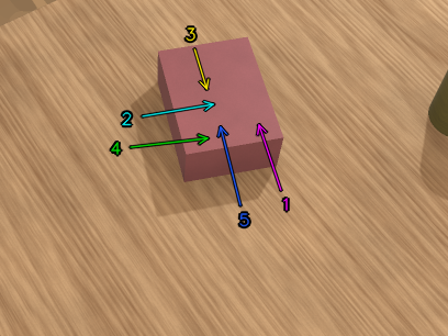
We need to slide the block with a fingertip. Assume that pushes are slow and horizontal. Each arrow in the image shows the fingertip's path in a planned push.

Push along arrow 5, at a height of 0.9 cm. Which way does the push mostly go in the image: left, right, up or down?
up

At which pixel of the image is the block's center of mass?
(216, 108)

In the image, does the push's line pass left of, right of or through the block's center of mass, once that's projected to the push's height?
Through it

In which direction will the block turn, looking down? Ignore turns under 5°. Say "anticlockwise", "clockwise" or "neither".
neither
